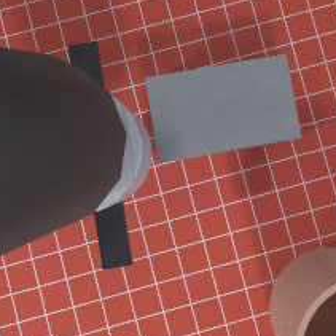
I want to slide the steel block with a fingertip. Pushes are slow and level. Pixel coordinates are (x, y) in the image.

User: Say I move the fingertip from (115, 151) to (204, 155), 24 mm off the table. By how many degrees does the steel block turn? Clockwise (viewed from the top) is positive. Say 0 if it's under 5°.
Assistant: -19
